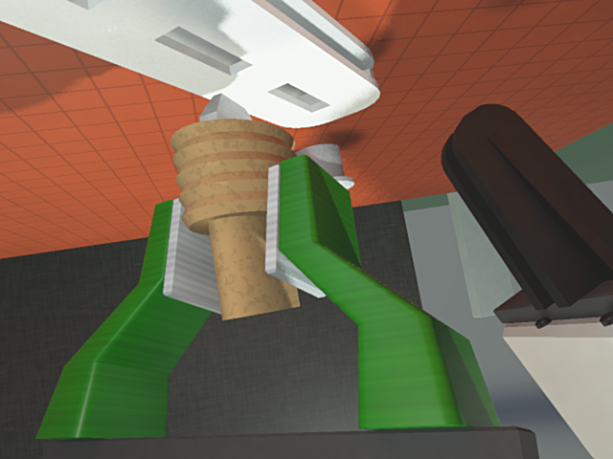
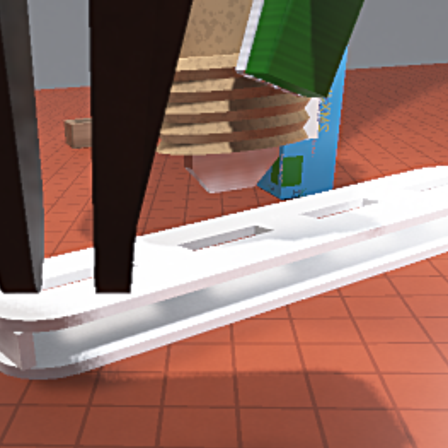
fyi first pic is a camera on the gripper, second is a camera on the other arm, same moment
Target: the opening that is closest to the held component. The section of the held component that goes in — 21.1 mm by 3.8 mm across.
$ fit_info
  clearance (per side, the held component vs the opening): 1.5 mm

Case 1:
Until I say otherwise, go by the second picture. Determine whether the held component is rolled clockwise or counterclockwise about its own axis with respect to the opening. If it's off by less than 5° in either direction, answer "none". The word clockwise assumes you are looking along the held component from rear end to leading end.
Clockwise
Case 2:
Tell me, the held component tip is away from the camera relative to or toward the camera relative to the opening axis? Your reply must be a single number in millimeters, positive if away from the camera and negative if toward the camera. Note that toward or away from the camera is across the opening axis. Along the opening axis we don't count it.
-2.9
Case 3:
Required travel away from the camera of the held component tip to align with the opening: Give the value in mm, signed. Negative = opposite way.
2.9
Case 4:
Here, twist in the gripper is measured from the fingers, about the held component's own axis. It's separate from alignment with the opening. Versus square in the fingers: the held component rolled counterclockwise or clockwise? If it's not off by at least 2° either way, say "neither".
Clockwise
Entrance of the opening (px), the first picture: [207, 53]
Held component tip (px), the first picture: [229, 102]
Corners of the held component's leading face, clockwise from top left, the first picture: [213, 95], [221, 92], [245, 108], [237, 110]
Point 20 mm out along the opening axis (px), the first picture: [221, 143]
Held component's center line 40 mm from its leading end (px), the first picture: [260, 290]
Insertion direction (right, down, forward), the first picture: [-0.17, -0.98, 0.12]
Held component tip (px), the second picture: [231, 189]
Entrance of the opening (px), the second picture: [226, 237]
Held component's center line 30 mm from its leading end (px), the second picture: [235, 31]
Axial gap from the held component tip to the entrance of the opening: 11.6 mm
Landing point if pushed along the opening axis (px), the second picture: [229, 241]
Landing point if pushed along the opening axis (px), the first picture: [221, 50]
